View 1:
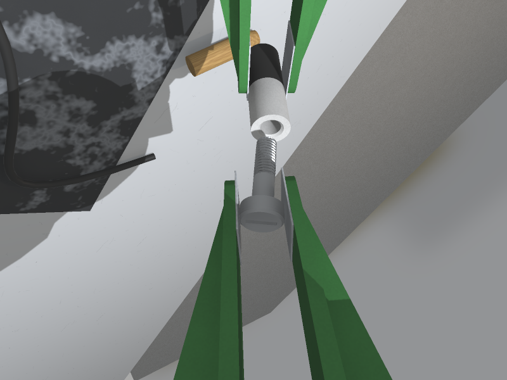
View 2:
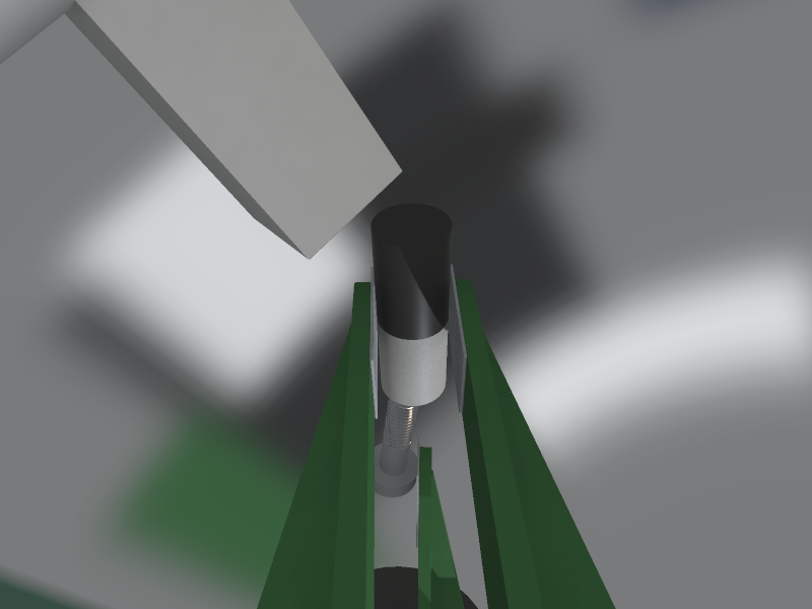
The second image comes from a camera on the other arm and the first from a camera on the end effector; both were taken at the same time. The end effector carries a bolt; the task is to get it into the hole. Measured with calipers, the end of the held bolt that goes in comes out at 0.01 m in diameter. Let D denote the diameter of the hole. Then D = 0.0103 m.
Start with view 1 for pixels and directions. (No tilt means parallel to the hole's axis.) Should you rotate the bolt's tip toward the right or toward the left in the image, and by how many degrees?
Toward the left, 7.7°
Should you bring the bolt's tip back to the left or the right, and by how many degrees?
The left, 7.7°
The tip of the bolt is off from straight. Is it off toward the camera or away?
away
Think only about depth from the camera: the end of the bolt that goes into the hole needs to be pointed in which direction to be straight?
Toward the camera
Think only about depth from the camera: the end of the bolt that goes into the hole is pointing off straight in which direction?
Away from the camera
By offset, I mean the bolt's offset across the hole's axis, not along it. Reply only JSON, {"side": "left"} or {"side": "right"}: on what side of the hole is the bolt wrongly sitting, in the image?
{"side": "left"}
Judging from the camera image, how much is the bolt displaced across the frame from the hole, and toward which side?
2.8 mm toward the left
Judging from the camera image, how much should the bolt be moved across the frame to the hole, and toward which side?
2.8 mm toward the right
